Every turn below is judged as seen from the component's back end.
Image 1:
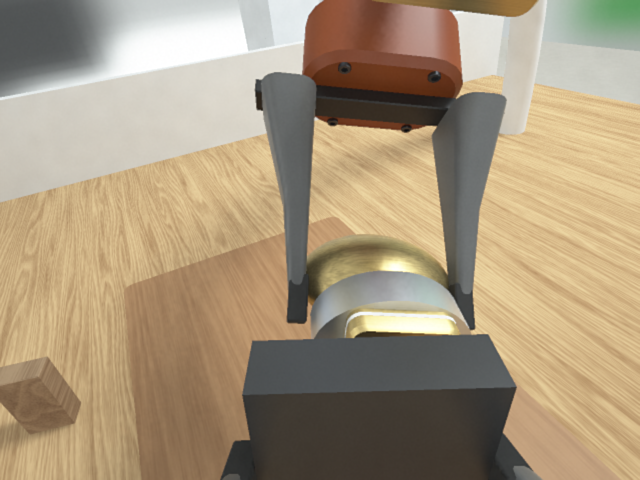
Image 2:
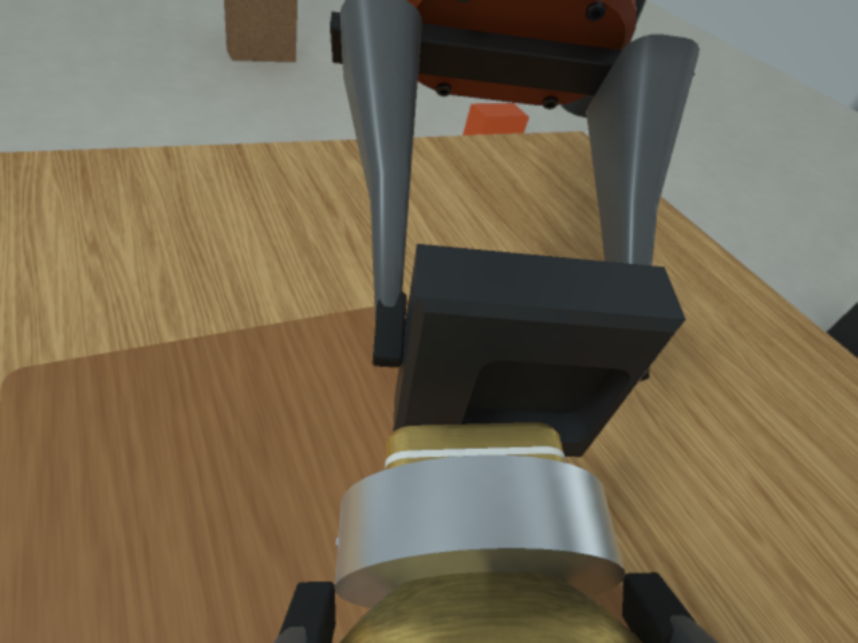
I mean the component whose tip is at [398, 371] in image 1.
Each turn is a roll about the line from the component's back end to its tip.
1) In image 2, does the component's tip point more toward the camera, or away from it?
away

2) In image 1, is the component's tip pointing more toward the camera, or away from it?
toward
